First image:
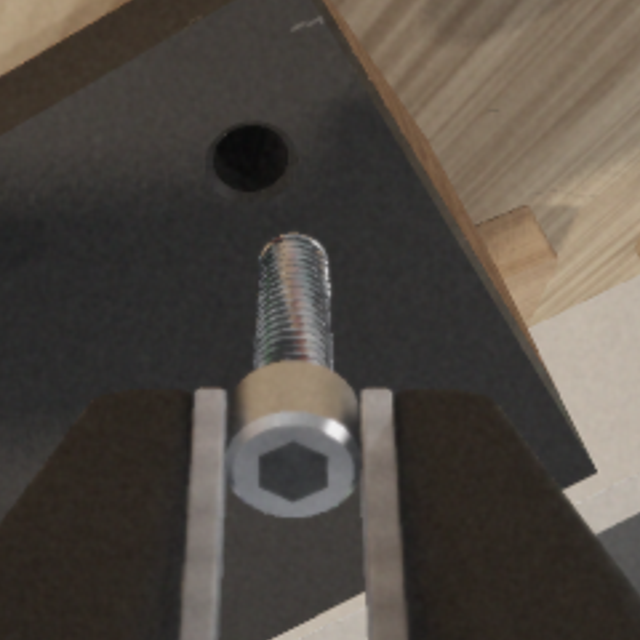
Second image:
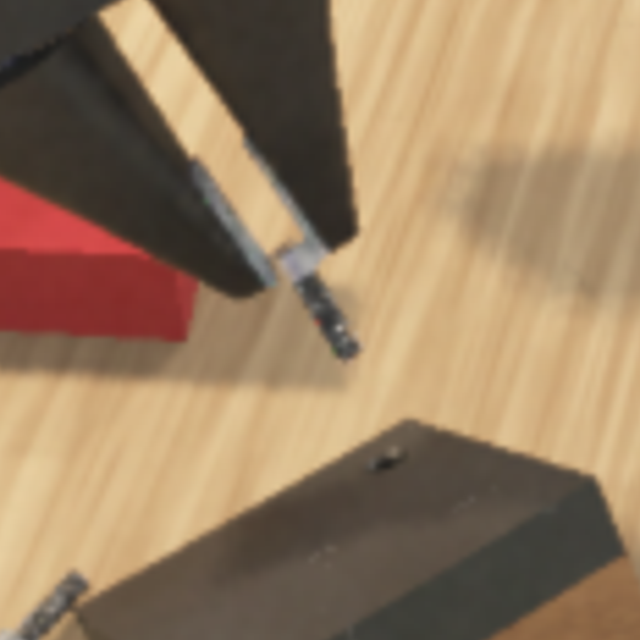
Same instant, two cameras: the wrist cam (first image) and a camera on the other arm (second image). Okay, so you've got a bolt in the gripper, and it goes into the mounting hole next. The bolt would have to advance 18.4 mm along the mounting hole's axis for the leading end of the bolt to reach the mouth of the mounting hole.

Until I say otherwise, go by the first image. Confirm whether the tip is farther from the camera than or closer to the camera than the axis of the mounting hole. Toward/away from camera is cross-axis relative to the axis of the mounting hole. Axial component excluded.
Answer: Closer

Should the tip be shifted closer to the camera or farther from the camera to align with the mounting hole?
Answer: Farther

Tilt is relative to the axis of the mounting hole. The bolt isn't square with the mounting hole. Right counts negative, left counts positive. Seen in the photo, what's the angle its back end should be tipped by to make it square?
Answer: -7°

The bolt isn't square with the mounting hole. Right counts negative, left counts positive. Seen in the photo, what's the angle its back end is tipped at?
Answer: 7°
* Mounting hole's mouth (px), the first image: (251, 163)
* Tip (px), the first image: (293, 261)
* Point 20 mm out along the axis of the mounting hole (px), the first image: (279, 298)
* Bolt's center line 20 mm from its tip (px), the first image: (293, 458)
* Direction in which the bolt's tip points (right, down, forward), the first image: [0.00, -0.45, 0.89]
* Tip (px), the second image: (351, 355)
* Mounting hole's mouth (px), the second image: (386, 460)
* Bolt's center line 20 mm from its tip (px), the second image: (289, 251)
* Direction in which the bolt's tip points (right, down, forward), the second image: [0.51, 0.83, 0.24]
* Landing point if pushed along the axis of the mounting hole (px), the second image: (393, 453)
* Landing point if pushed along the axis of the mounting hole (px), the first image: (265, 141)
